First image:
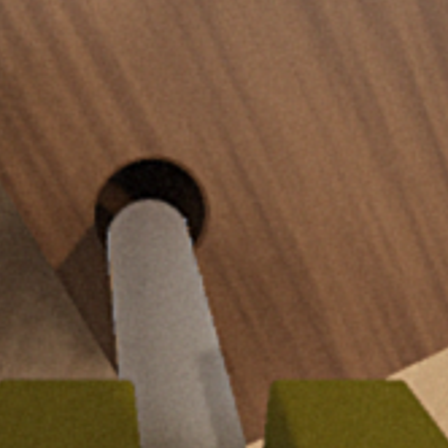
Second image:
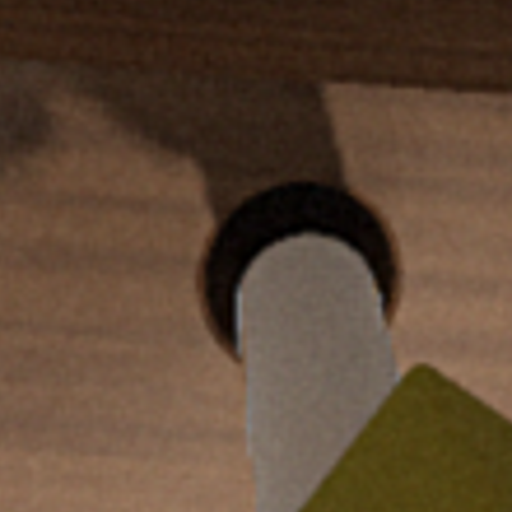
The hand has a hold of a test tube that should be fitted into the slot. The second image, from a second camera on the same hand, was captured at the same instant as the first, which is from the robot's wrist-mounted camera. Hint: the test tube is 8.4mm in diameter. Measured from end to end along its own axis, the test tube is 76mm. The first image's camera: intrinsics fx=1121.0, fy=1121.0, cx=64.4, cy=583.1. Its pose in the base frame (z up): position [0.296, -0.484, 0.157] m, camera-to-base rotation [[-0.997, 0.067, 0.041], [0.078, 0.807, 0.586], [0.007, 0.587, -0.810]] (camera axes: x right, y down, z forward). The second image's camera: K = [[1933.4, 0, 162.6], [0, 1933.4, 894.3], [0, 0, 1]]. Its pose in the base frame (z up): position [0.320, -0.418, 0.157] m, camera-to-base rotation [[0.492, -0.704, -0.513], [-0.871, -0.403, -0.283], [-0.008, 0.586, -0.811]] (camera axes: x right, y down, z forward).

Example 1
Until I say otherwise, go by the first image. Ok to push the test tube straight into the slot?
Yes. It's lined up and straight, so push it straight in.

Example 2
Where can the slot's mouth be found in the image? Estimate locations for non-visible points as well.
(149, 217)

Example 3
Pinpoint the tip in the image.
(147, 238)

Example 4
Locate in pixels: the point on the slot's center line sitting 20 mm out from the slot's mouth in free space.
(164, 286)

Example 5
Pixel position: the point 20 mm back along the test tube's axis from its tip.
(160, 312)

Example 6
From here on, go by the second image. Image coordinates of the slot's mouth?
(299, 281)

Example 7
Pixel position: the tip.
(306, 300)

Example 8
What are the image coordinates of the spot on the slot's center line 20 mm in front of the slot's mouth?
(318, 402)

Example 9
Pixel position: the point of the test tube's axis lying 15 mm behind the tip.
(322, 393)

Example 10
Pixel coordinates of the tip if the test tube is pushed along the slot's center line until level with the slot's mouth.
(301, 270)

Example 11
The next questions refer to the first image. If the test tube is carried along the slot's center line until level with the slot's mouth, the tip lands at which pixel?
(143, 220)

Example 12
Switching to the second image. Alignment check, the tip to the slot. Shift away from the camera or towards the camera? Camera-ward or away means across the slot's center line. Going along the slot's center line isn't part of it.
Away

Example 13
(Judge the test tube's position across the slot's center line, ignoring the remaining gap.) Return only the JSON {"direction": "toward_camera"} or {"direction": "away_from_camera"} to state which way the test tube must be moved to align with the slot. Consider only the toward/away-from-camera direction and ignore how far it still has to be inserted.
{"direction": "away_from_camera"}
